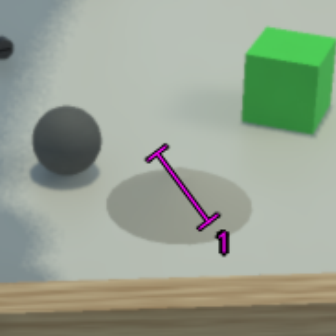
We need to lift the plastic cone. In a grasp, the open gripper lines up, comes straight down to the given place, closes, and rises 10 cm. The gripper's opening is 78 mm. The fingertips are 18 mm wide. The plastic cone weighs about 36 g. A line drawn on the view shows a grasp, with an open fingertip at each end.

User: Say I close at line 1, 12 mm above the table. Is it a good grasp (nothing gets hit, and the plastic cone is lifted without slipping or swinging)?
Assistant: No.
